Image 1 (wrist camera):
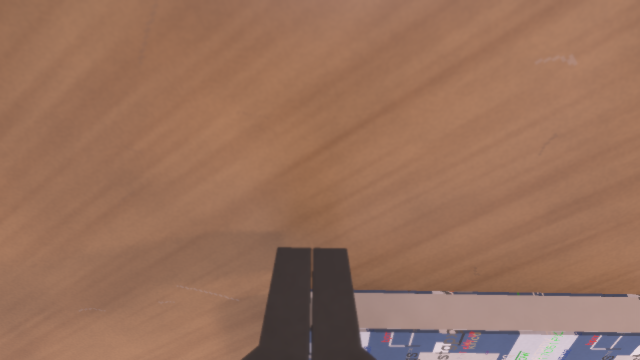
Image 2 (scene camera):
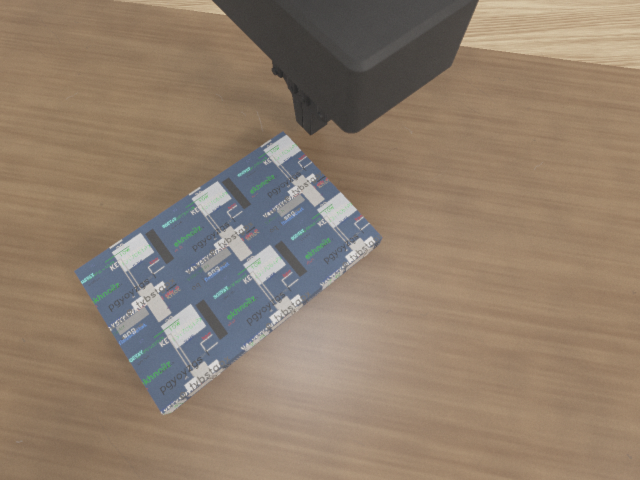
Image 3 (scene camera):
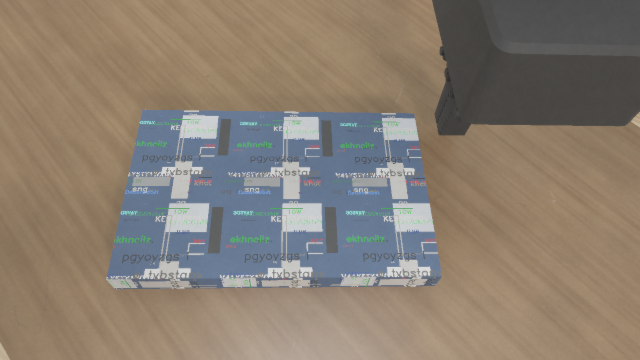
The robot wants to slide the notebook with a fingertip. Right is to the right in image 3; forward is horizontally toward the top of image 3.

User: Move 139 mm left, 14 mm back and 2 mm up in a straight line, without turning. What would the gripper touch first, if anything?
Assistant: The notebook
